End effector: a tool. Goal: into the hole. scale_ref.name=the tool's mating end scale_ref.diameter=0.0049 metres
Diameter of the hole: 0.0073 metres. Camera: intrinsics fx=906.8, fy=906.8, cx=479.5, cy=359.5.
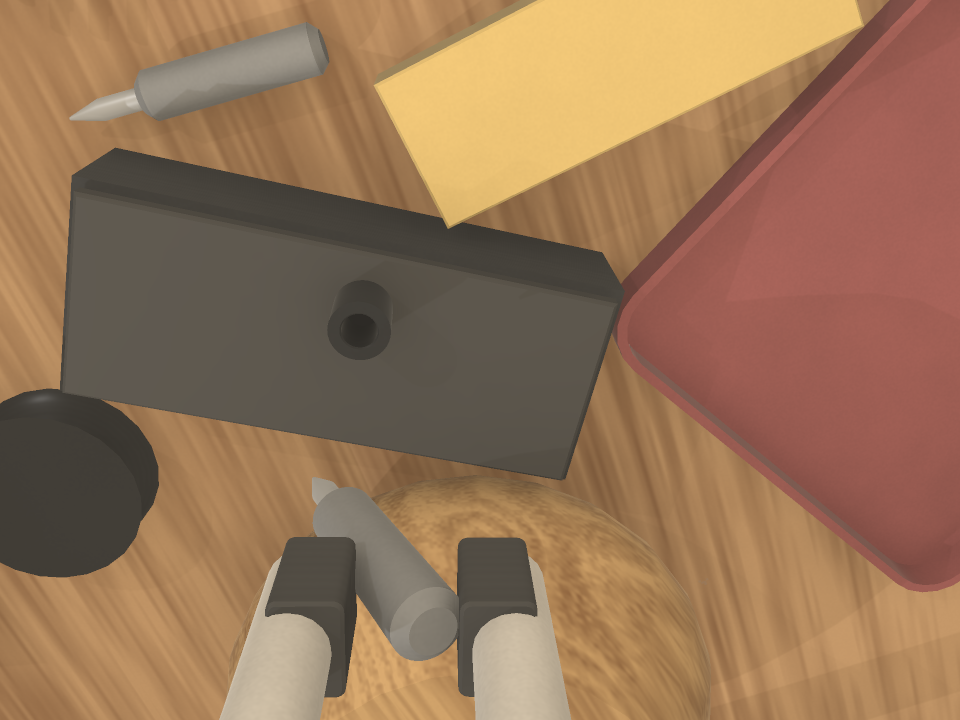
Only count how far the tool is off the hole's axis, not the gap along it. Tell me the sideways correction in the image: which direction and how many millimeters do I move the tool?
Right, 3.1 mm

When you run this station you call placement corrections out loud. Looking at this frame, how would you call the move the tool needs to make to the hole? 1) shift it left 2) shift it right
2

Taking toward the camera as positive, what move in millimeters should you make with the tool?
24.6 mm

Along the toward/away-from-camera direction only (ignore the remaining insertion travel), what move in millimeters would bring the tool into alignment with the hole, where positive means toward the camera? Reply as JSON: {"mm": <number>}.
{"mm": 24.6}

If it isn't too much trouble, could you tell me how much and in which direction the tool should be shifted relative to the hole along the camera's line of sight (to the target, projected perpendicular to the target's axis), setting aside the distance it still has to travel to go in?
24.6 mm toward the camera

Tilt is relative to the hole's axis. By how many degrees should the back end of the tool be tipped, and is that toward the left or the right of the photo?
20°, toward the left.

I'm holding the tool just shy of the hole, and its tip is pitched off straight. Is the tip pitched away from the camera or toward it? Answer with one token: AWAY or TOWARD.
AWAY

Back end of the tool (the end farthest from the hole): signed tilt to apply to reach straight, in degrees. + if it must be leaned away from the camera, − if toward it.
14°

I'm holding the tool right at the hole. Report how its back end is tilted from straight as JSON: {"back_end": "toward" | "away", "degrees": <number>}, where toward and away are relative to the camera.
{"back_end": "toward", "degrees": 14}
